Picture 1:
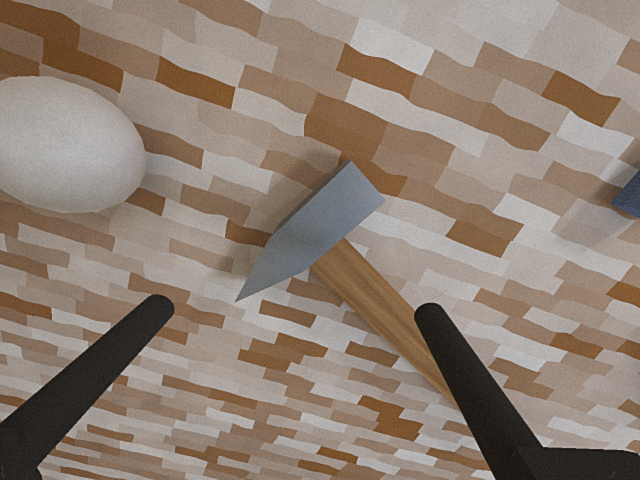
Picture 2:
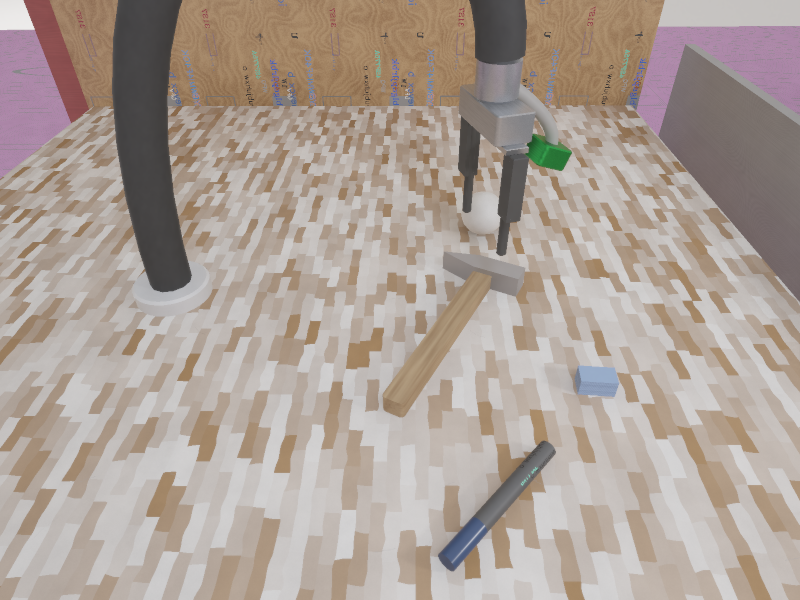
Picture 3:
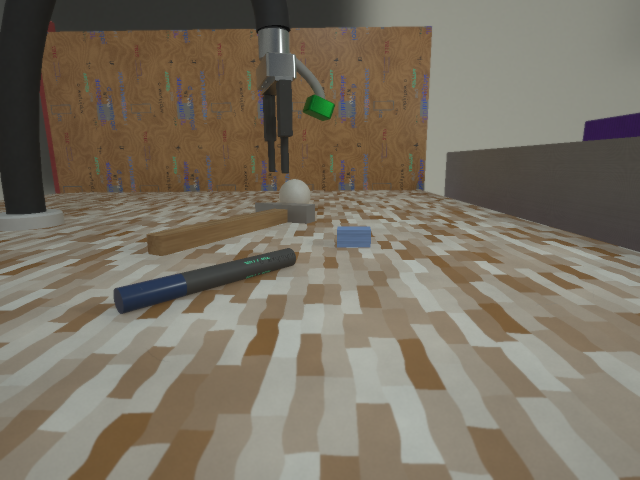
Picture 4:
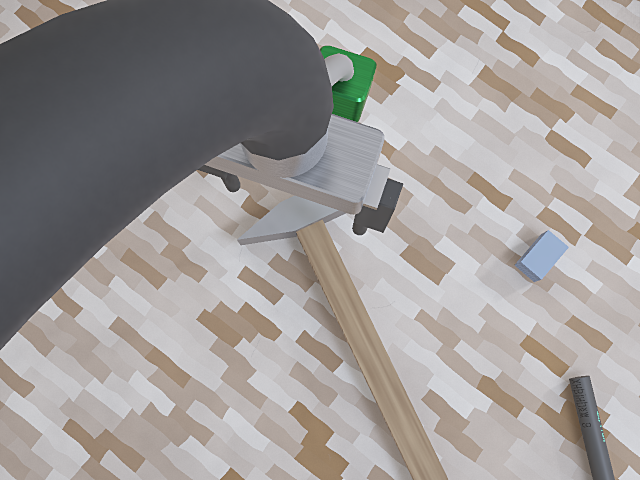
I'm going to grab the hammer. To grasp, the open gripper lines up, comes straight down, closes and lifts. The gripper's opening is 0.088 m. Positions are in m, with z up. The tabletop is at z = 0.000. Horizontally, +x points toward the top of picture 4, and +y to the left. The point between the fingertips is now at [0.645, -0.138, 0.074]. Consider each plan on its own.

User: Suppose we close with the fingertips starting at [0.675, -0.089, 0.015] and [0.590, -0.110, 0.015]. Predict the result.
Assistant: It swings in the fingers, since they grip too far from its center of mass.

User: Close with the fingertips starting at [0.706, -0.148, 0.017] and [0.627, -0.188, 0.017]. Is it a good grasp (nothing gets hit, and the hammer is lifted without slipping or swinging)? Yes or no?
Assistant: Yes

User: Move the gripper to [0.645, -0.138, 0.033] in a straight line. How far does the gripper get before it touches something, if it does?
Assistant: All the way

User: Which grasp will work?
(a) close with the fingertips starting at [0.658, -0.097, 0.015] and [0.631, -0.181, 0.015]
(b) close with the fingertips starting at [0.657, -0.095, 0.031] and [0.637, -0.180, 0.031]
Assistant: (a)

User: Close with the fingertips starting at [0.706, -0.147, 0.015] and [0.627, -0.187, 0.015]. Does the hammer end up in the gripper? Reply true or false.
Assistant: true

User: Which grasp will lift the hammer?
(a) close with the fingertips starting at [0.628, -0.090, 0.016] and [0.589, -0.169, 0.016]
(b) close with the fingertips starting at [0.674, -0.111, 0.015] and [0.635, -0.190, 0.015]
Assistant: (b)
